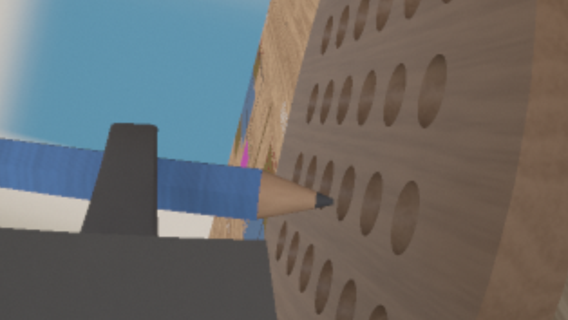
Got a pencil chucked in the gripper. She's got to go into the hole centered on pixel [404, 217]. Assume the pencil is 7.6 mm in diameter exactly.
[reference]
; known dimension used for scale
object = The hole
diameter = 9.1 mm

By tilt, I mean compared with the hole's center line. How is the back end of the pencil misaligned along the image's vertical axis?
Tilted down
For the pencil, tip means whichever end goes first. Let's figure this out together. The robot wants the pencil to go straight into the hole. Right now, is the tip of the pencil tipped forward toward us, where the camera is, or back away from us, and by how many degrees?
Forward toward us, 10 degrees.
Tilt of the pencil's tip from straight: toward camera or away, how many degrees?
Toward, 10°
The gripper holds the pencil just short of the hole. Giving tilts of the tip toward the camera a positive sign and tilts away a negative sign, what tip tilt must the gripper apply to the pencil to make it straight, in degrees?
-10°
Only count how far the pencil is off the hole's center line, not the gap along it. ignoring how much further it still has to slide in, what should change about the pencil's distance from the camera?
make it closer
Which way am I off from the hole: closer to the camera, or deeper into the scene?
Deeper into the scene.
